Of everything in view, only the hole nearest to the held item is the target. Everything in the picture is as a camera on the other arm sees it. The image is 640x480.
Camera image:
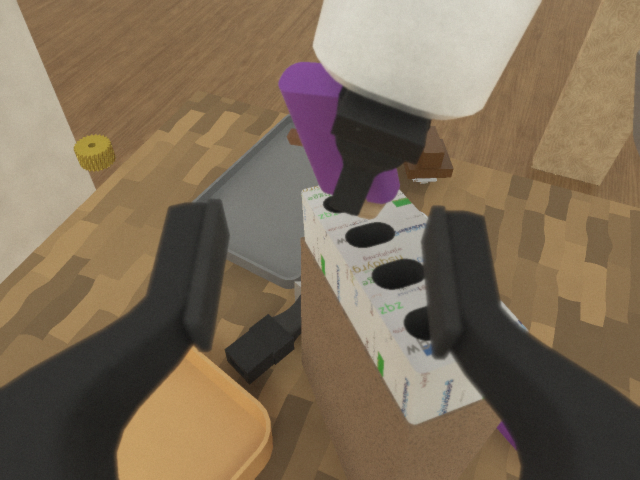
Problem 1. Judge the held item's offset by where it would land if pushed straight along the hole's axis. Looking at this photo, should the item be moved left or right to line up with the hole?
It should be moved right.
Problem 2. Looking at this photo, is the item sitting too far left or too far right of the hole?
It's sitting too far left.
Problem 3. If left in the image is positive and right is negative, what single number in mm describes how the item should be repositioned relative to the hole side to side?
-1 mm
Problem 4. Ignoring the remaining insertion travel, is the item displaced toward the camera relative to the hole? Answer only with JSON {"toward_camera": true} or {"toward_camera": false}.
{"toward_camera": false}
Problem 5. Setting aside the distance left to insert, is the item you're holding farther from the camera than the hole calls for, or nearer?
Farther
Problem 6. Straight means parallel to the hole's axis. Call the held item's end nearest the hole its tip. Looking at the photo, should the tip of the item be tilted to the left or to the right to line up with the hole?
To the left.
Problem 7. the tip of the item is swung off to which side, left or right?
right
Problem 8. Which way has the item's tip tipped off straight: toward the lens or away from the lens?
Away from the lens, by 18°.
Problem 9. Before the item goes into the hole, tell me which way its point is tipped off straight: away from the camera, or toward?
Away
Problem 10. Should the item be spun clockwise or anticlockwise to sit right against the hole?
anticlockwise
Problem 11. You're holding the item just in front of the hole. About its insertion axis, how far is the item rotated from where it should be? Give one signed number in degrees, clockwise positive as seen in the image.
+47°
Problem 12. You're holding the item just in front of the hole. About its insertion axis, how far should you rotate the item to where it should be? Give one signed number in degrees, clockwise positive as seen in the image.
-47°
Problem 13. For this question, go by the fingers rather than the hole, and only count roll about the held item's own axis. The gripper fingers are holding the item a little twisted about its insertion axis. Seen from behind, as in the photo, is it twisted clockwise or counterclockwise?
Clockwise
